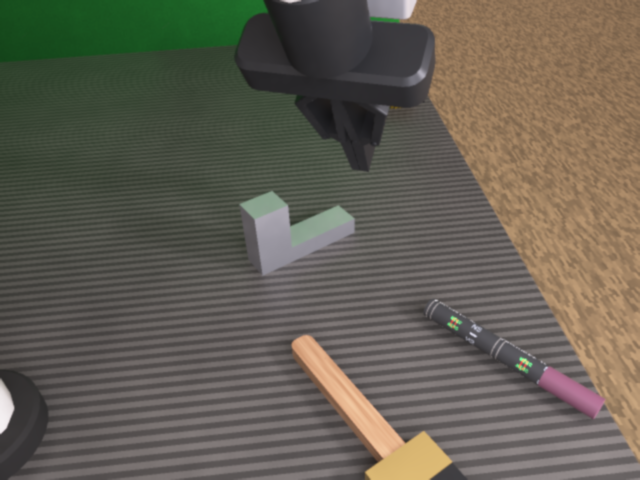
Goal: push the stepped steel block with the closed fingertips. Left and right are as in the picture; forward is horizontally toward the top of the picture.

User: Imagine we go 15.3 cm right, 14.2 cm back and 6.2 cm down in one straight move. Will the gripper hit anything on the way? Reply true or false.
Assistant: false
